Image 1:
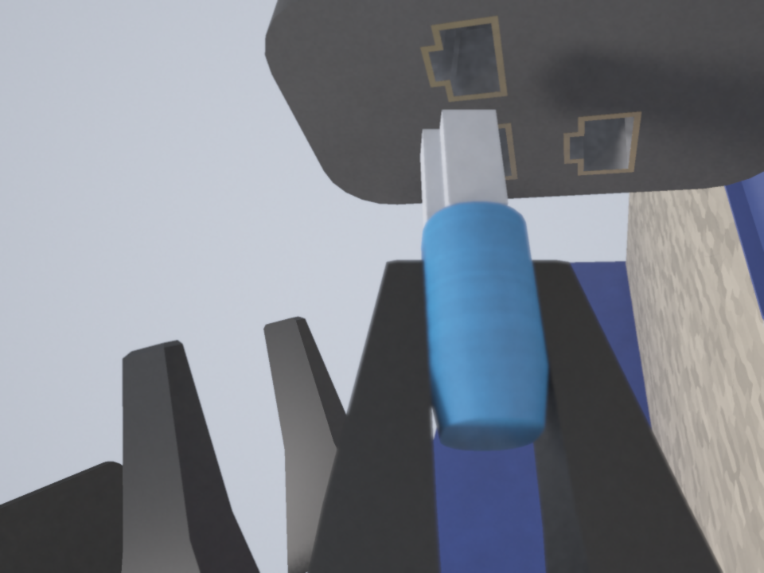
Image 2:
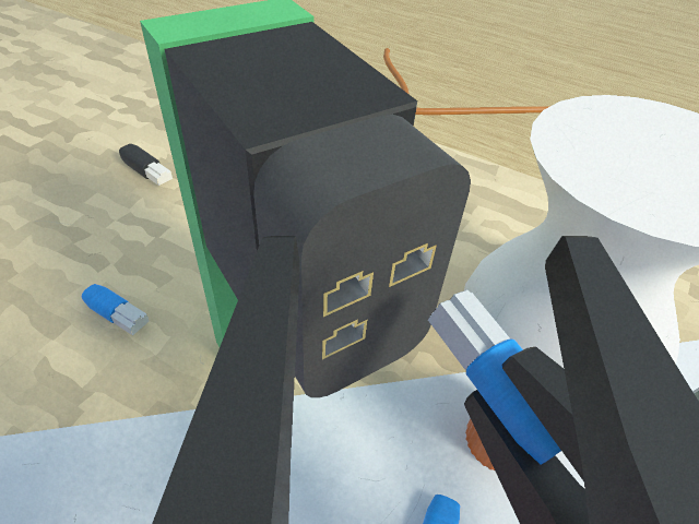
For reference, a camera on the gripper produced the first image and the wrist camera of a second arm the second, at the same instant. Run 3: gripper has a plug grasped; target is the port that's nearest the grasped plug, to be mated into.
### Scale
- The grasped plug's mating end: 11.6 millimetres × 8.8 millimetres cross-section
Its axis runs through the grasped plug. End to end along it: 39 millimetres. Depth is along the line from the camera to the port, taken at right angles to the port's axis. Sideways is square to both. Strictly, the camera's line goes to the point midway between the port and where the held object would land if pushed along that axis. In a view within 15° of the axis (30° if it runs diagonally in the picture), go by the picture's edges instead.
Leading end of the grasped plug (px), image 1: (463, 141)
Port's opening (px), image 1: (471, 62)
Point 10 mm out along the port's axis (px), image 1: (466, 113)
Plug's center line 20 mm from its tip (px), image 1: (475, 270)
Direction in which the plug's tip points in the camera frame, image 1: [0.00, -0.86, 0.50]
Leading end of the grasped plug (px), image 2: (449, 305)
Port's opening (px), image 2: (412, 265)
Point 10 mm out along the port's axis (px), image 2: (436, 291)
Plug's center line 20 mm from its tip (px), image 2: (502, 373)
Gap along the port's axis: 15.1 mm
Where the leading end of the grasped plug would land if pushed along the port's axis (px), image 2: (412, 265)
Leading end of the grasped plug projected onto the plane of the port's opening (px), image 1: (471, 62)
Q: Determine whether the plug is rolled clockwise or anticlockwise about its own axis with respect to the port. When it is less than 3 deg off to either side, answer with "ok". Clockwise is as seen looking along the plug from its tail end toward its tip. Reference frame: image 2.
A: Clockwise
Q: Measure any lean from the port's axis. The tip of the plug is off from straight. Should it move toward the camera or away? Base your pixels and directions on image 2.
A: away
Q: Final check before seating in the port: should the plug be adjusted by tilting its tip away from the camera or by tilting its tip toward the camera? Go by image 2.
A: It should be adjusted by tilting its tip 7° away from the camera.
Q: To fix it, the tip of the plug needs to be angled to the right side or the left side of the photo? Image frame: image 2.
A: It needs to be angled to the left side.
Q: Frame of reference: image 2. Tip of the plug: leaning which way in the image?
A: Right
